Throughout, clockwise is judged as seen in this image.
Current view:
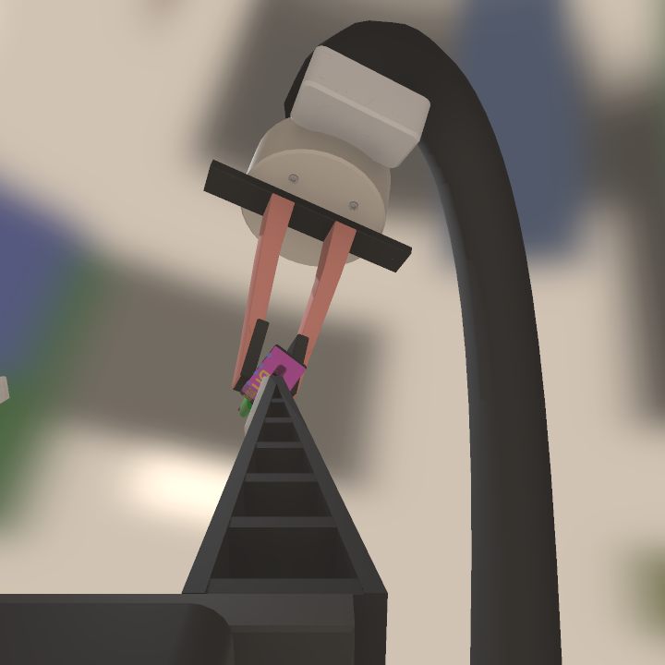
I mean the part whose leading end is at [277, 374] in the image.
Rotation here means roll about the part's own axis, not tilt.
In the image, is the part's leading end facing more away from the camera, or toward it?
Toward

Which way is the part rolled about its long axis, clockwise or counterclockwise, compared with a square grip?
Clockwise
